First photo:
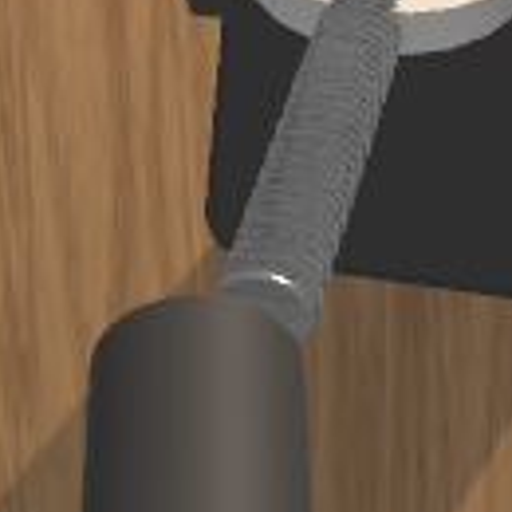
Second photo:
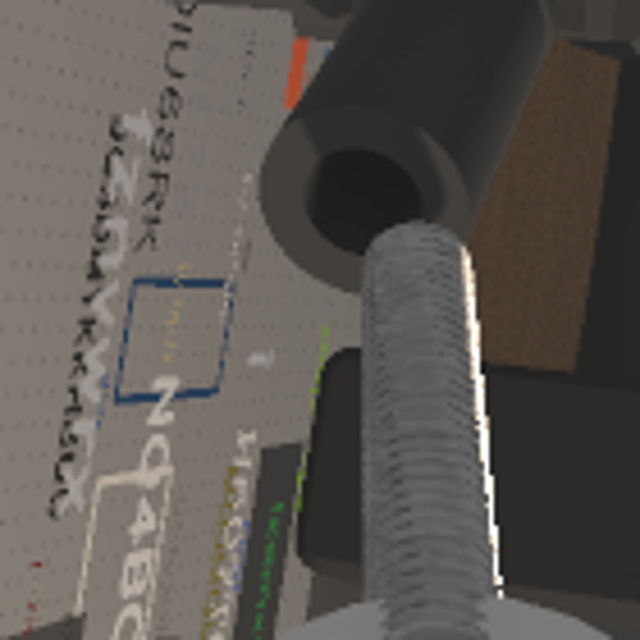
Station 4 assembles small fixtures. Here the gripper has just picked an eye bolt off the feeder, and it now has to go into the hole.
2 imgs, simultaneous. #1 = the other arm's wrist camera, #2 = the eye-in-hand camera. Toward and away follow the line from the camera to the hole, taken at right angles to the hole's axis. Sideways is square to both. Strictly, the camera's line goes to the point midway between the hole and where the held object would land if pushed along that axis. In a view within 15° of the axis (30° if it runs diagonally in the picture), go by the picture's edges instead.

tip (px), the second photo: x=416, y=266
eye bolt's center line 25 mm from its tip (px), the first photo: x=352, y=55
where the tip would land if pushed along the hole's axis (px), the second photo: x=428, y=240
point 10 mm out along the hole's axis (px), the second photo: x=311, y=299
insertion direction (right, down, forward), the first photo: [0.00, 0.69, -0.73]
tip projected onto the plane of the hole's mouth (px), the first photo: x=263, y=349
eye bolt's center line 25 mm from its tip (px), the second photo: x=430, y=577
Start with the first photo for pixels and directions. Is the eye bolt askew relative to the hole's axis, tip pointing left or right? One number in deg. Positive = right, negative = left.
-15
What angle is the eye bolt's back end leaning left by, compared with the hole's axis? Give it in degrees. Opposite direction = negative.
-15
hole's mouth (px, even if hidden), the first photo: x=196, y=374
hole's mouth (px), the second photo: x=362, y=203
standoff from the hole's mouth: 2.8 mm
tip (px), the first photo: x=262, y=314
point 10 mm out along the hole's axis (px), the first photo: x=196, y=254
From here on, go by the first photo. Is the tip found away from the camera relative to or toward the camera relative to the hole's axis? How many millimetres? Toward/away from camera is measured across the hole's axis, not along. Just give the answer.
toward, 1.8 mm
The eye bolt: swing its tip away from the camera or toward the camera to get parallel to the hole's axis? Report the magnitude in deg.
toward, 1 degree
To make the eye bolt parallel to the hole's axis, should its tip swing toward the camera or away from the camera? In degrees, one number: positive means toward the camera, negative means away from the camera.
1
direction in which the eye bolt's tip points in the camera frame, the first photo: [-0.26, 0.68, -0.69]
